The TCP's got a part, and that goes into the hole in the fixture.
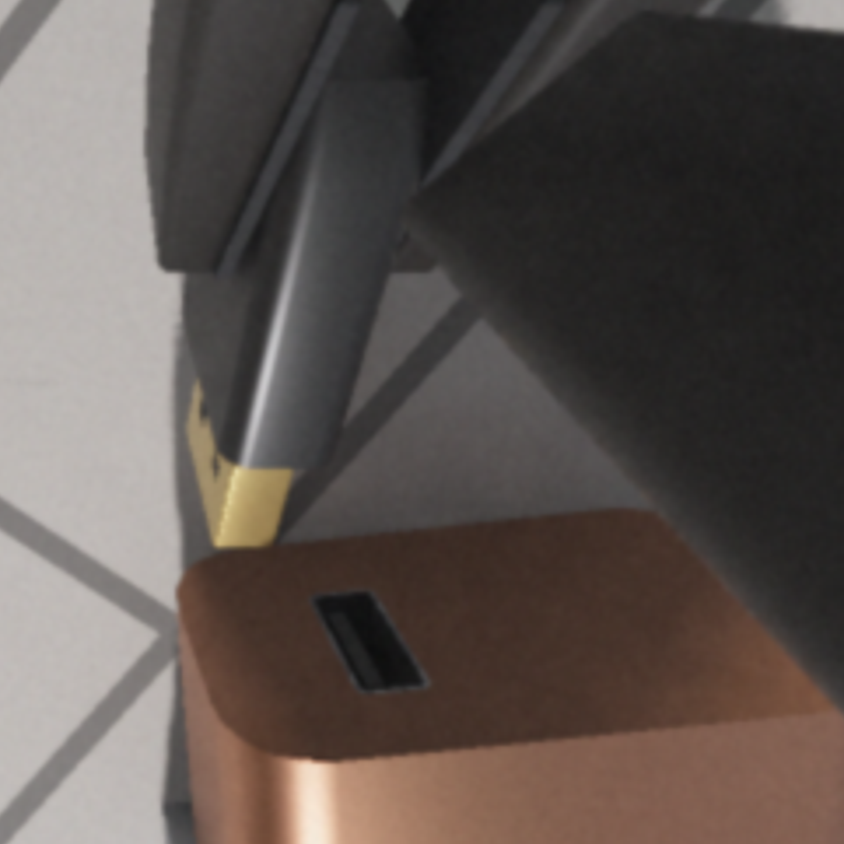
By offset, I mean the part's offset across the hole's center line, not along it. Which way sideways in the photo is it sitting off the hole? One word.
left

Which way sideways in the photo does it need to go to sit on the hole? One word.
right

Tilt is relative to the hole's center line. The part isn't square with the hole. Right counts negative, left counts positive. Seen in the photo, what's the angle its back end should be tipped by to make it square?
12°

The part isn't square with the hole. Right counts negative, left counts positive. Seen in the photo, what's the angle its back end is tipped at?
-12°

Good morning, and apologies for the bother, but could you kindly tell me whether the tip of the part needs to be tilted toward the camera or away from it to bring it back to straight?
Toward

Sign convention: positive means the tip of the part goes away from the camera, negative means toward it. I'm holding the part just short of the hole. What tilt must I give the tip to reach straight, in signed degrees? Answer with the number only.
-20

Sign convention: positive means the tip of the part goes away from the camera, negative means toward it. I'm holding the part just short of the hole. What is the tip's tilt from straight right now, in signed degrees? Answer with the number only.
20
